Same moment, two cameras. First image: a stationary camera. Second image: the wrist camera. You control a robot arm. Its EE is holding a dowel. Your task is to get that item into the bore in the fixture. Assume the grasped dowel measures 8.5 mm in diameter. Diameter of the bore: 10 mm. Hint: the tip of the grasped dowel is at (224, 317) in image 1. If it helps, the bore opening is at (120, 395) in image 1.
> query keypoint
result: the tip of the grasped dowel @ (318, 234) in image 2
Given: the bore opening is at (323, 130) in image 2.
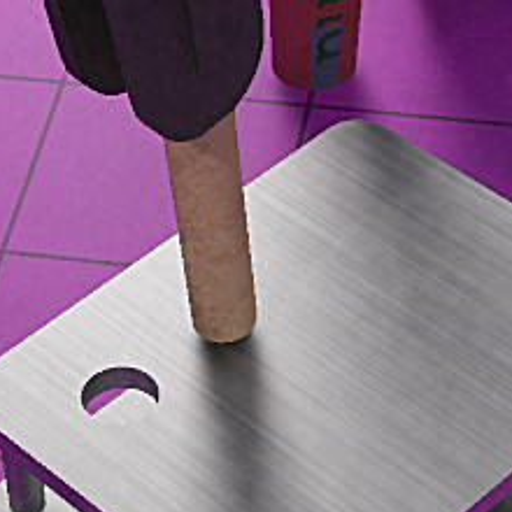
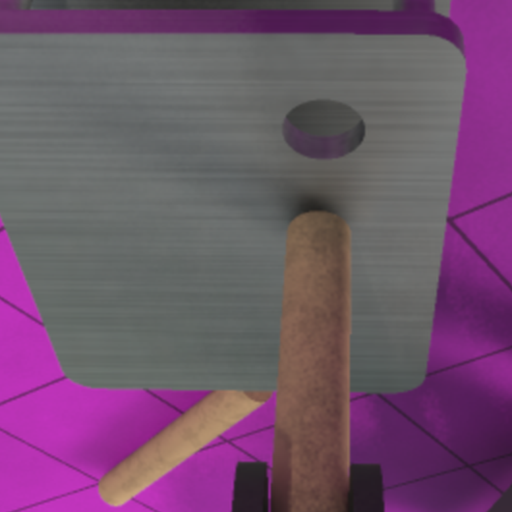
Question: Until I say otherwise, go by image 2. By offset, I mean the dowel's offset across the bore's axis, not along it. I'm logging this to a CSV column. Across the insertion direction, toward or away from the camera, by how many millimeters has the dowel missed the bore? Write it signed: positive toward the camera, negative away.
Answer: -18.0
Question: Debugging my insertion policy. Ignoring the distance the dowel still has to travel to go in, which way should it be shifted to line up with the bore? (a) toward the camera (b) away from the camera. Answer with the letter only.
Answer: a
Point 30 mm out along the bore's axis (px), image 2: (317, 338)
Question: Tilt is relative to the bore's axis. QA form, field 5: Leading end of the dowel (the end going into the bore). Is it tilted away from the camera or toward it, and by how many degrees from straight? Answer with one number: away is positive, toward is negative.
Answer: 6°
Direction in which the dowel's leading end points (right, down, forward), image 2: [0.03, -0.76, 0.65]
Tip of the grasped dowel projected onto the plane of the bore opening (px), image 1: (224, 324)
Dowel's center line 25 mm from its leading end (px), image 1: (205, 177)
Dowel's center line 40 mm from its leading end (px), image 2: (309, 493)
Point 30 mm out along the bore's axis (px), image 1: (105, 213)
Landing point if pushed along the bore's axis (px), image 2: (319, 226)
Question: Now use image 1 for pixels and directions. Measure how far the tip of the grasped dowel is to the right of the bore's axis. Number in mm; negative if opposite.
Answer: +13.8
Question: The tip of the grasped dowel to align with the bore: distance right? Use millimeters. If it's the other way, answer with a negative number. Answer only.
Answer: -13.8
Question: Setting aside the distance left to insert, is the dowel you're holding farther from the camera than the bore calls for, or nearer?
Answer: Farther
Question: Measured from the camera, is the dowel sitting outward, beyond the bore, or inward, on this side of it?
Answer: Outward
